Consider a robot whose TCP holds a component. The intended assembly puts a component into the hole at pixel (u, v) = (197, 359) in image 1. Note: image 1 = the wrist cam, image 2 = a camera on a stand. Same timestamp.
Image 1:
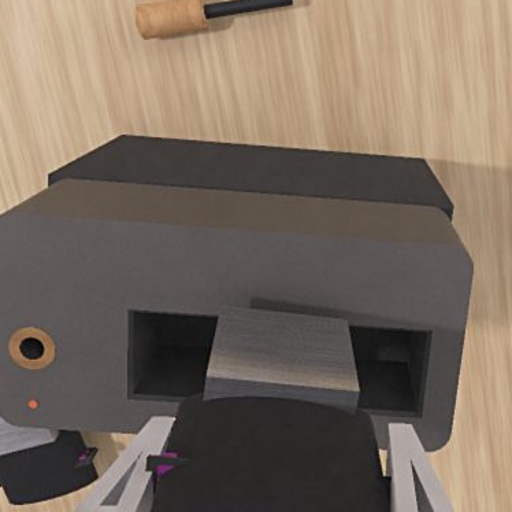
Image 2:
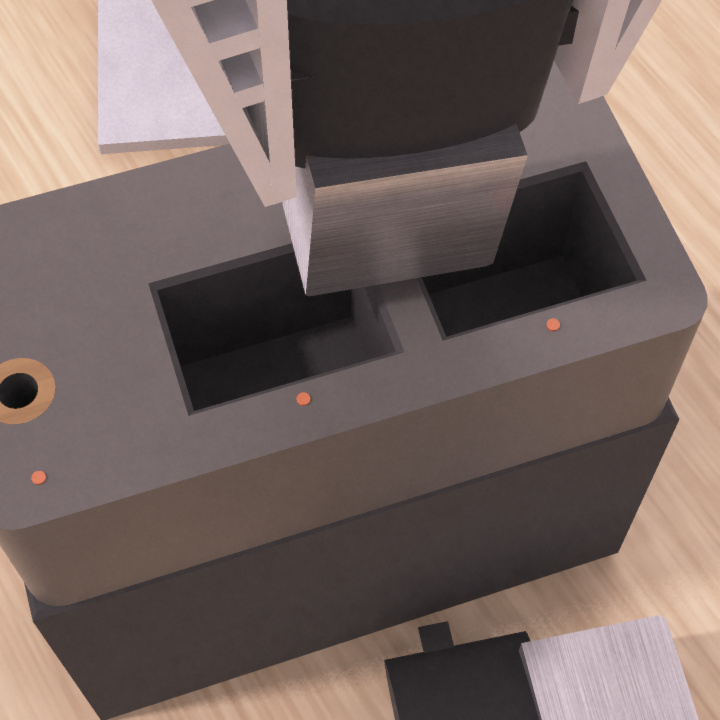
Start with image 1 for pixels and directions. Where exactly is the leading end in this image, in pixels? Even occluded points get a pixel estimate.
(279, 348)
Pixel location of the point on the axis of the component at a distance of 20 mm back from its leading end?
(277, 399)
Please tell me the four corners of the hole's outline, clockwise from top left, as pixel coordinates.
(132, 313), (264, 322), (259, 404), (131, 395)
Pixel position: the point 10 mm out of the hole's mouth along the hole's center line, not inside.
(188, 381)
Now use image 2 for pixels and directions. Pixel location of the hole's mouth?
(274, 317)
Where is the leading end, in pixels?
(383, 229)
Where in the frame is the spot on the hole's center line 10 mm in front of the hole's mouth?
(270, 282)
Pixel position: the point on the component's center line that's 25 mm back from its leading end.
(401, 131)
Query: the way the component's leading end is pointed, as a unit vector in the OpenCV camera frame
[-0.08, 0.46, 0.89]
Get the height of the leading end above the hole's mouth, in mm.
4.5
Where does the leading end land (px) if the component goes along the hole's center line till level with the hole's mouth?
(383, 245)
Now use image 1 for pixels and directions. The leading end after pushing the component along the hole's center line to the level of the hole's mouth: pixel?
(280, 339)
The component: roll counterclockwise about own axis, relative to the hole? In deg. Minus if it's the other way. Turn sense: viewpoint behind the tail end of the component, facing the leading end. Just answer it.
-5
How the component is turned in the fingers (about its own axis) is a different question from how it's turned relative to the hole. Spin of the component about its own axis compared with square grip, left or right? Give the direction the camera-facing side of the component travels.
right
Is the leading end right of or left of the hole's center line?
right
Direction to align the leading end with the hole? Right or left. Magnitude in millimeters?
17.8 mm left
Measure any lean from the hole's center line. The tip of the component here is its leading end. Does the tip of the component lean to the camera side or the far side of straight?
It leans to the camera side, by 2°.
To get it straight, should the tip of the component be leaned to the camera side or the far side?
Lean it 2° to the far side.
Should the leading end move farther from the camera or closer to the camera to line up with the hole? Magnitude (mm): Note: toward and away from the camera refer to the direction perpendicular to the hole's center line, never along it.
11.0 mm farther
